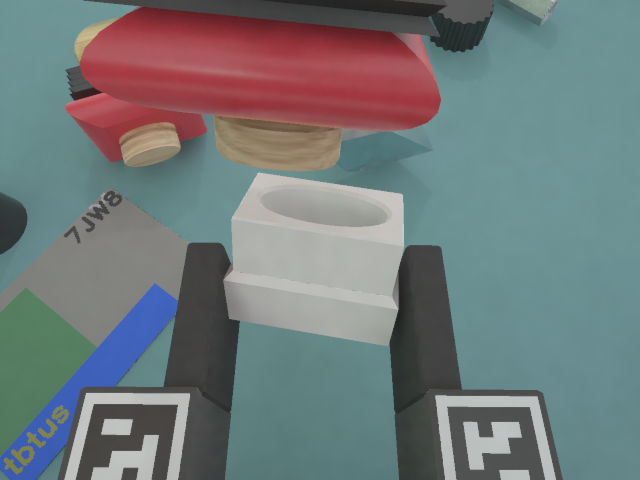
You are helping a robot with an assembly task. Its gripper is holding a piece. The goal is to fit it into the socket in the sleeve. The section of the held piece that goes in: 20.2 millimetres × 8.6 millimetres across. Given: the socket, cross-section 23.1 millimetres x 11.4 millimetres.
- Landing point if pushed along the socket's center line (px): [276, 200]

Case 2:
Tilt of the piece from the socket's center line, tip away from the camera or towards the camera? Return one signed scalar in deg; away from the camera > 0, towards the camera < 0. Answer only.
+5

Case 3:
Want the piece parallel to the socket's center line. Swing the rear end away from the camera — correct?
Yes

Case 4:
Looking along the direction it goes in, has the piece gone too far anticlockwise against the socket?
Yes

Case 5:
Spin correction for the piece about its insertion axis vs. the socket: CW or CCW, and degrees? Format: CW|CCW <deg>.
CW 5
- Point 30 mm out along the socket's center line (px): [344, 16]
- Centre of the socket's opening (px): [323, 204]
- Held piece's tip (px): [277, 156]
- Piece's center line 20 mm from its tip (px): [279, 26]

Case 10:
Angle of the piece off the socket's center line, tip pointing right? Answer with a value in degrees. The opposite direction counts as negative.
+1
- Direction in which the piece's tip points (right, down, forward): [-0.07, 0.75, 0.66]
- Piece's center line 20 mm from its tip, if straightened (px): [282, 23]

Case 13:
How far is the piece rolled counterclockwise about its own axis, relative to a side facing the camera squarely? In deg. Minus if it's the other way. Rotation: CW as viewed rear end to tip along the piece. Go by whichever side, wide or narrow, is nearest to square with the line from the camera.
-8
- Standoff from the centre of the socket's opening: 8.4 mm
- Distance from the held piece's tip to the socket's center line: 8.4 mm
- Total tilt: 5 degrees
